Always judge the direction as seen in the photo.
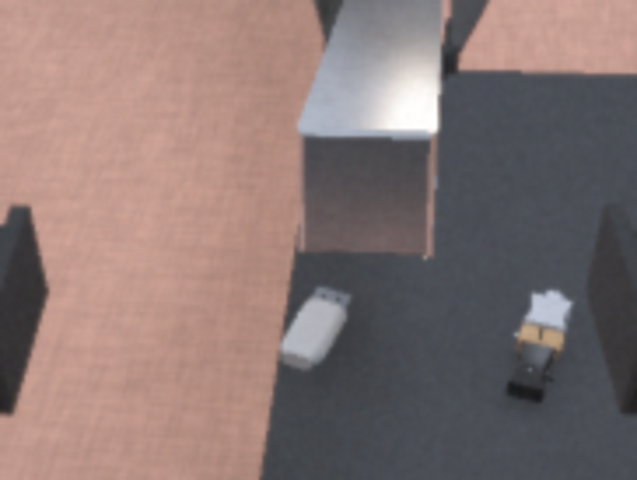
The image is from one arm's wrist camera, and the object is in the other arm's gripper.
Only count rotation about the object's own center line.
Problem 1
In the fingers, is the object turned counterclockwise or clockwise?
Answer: Counterclockwise
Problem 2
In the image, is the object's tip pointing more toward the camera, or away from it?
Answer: Toward
